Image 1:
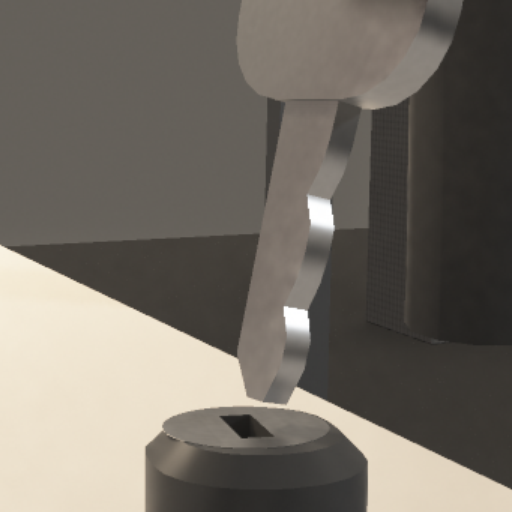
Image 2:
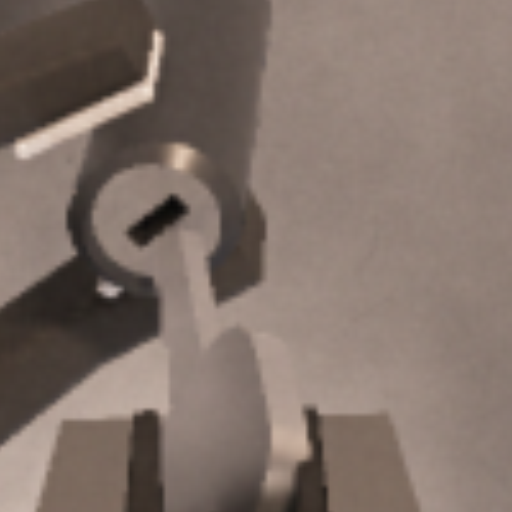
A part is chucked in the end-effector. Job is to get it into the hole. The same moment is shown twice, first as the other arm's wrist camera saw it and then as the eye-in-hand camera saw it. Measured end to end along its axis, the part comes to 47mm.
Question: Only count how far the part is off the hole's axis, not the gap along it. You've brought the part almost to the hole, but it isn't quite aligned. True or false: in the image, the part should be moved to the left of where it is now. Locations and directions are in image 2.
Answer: True

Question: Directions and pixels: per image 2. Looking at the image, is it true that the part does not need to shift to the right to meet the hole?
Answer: Yes

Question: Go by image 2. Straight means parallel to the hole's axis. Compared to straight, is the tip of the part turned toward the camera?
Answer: Yes

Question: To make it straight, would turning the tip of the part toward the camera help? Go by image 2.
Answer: No

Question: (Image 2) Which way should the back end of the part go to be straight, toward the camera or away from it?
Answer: Toward the camera, by 3°.

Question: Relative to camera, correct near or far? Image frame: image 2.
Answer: Near

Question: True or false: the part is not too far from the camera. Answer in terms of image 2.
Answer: False

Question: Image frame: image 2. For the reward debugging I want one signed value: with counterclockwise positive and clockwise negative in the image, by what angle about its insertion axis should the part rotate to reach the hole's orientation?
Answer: -21°

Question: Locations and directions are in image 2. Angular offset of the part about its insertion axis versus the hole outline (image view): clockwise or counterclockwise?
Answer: counterclockwise

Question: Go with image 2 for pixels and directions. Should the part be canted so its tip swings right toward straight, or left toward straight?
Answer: Right
